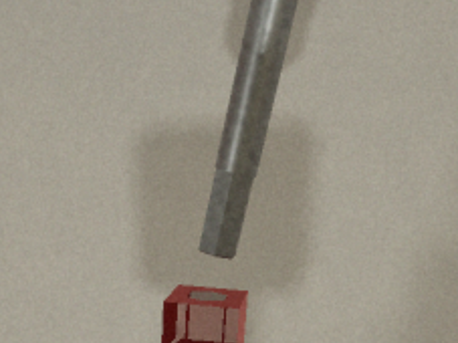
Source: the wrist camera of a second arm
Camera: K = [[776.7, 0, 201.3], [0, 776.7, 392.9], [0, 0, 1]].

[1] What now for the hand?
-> Swing the grasped piece's tail end 9° to the left, pivoting on its tip. Shift the grasped piece 0.9 mm to the left and 0.9 mm further from the camera. Then push it straight in.
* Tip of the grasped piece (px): (216, 254)
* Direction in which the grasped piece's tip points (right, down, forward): [-0.22, 0.92, 0.34]
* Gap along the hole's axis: 5.5 mm
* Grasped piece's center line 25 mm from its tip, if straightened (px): (230, 31)
